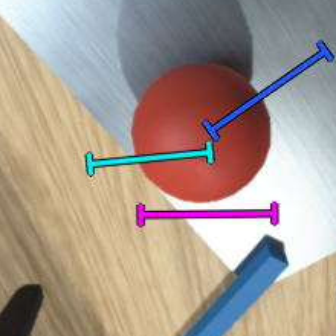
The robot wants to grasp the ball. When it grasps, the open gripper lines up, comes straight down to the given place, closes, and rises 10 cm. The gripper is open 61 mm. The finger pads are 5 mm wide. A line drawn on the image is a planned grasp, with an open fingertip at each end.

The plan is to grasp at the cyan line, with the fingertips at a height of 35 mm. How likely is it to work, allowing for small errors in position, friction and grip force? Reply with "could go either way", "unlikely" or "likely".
unlikely
